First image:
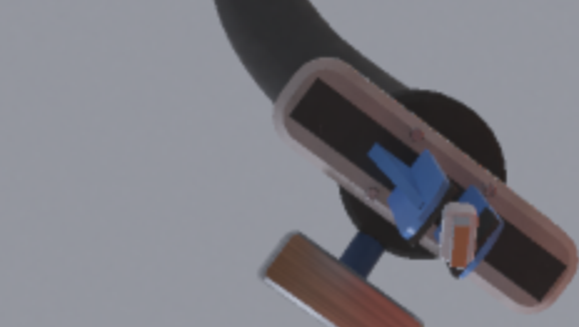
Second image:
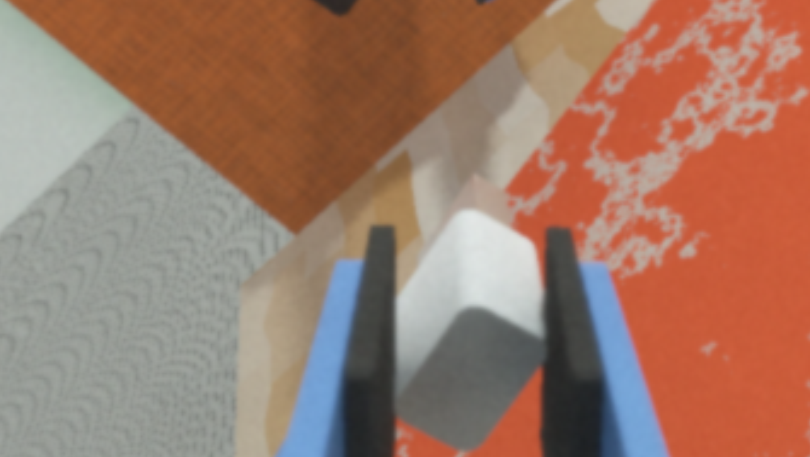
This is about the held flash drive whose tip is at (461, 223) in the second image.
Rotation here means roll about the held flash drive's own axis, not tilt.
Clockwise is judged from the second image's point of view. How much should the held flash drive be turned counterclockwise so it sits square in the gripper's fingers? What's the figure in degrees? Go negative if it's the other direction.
32
